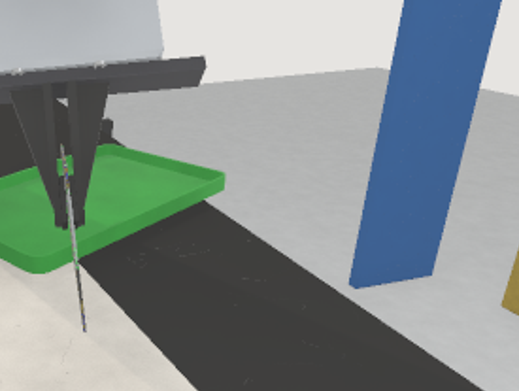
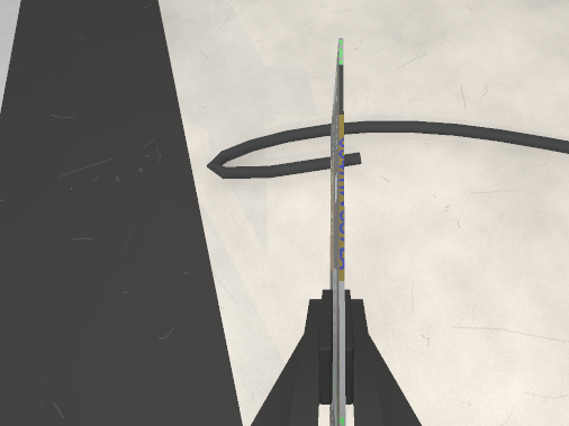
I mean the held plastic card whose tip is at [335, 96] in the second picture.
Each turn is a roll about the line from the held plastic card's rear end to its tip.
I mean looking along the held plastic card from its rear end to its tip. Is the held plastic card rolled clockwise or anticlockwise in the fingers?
clockwise
